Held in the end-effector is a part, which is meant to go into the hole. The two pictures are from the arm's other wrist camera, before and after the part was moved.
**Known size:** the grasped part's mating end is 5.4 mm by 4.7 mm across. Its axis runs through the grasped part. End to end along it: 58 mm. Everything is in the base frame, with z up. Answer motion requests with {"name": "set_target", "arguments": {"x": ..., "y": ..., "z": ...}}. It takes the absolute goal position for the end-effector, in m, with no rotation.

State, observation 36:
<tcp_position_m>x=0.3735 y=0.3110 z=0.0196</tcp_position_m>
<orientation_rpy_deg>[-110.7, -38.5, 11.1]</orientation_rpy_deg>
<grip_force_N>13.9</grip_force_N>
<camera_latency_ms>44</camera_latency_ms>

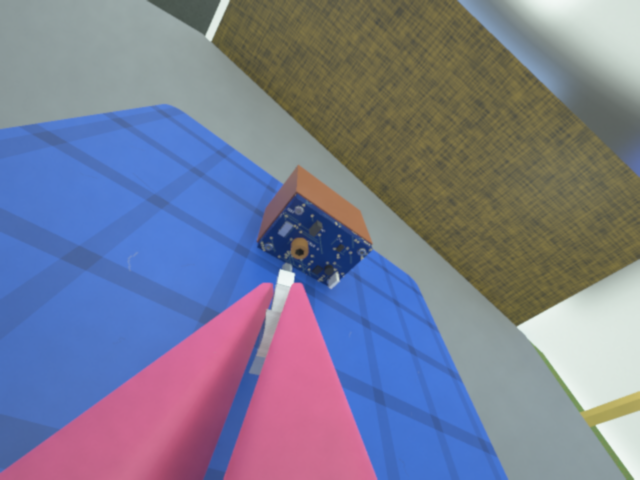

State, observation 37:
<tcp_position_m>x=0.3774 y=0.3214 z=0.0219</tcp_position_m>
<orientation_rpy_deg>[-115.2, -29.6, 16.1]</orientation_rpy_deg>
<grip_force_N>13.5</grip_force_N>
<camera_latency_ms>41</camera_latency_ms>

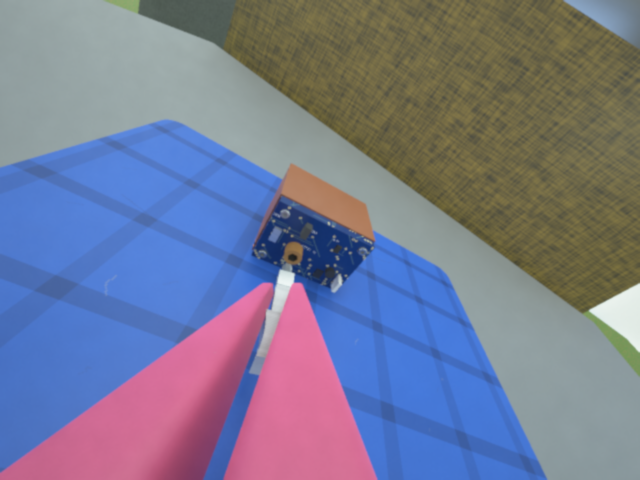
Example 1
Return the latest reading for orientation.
[-115.2, -29.6, 16.1]
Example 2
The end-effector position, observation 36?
x=0.3735 y=0.3110 z=0.0196
